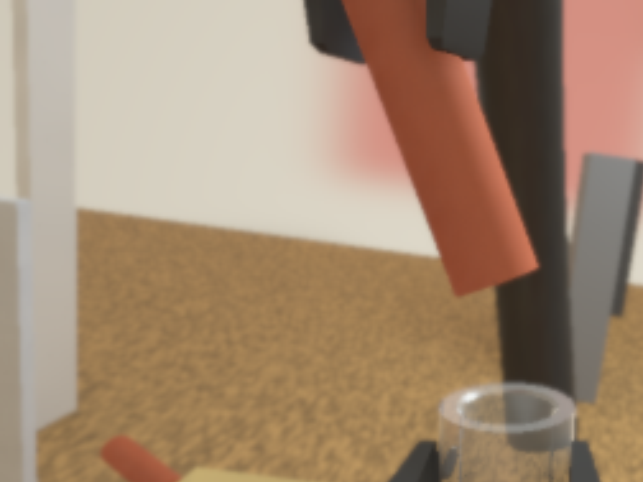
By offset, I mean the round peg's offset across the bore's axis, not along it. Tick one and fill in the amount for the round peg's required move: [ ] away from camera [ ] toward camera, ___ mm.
Away from camera, 6.5 mm

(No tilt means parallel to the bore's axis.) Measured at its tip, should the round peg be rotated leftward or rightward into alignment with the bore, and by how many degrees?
Leftward, 21°

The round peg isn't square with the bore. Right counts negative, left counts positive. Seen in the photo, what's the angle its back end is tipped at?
21°

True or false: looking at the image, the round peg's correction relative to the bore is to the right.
True

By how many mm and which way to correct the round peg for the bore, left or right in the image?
3.2 mm right

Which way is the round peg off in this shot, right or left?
It's off to the left.

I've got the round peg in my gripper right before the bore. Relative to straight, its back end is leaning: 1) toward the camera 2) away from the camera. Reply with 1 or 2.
2
